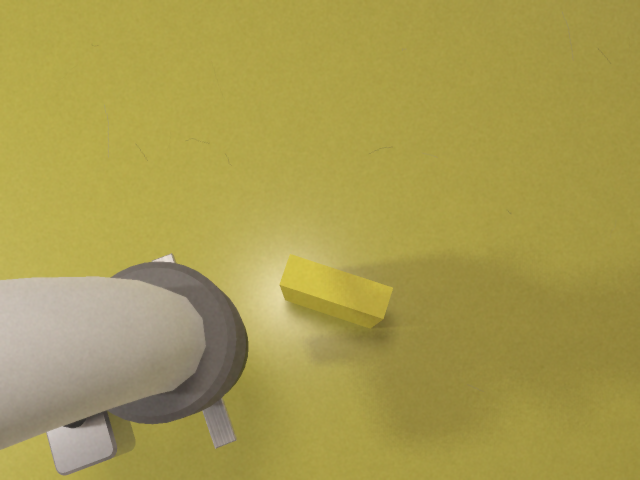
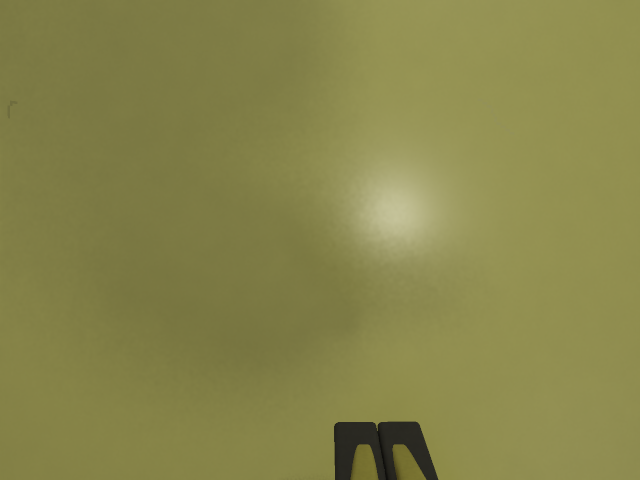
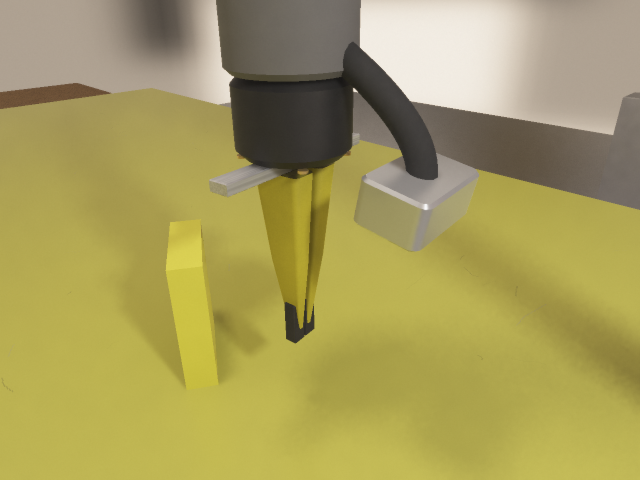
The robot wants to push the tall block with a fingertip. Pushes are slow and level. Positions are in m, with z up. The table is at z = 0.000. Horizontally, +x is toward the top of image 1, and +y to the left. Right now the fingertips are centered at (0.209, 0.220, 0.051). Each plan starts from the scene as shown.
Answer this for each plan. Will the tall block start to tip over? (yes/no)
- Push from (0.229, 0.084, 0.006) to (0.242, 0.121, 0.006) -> no
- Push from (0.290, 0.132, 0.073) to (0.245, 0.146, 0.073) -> yes
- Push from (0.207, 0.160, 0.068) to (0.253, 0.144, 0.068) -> yes
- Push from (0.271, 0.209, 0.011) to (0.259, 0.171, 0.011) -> no
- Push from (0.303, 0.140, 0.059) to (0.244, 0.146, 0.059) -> yes
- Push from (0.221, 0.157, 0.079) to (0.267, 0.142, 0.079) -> yes
